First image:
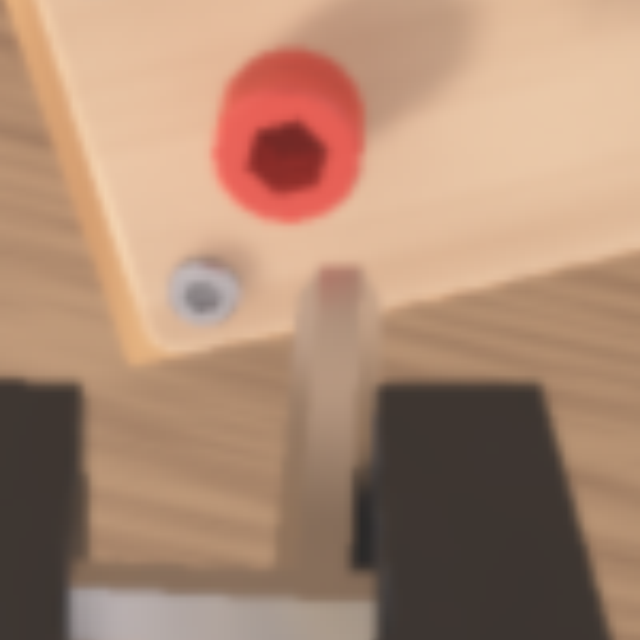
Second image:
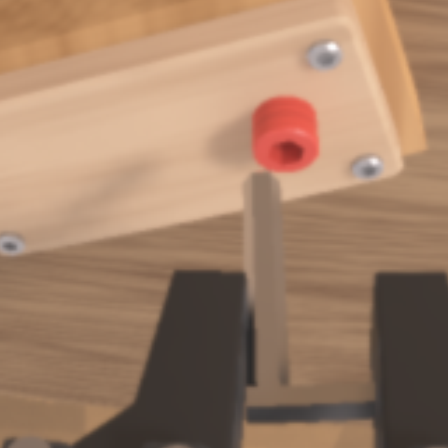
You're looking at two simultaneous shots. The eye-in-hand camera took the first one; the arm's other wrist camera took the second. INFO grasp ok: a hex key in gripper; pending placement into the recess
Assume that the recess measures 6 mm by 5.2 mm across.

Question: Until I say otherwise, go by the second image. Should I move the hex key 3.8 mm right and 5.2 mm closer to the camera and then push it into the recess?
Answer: Not yet. That move goes the wrong way. Twist the hex key 16° counterclockwise, as seen from its back end. Shift the hex key 3.8 mm right and 5.2 mm farther from the camera. Then guide it straight in.
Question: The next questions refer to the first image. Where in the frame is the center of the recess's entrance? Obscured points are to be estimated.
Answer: (287, 158)
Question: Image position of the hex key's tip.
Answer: (339, 295)
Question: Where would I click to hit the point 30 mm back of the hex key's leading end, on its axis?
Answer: (324, 555)
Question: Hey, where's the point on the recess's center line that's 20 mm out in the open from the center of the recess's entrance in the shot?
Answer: (272, 296)
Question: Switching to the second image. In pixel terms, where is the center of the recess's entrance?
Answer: (286, 153)
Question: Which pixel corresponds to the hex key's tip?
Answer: (261, 180)
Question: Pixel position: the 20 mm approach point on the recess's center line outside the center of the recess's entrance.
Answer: (292, 258)
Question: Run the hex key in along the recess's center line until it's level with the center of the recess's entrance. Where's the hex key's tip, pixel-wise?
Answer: (259, 131)
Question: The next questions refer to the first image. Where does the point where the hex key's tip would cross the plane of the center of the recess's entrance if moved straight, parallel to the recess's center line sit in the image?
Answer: (342, 228)
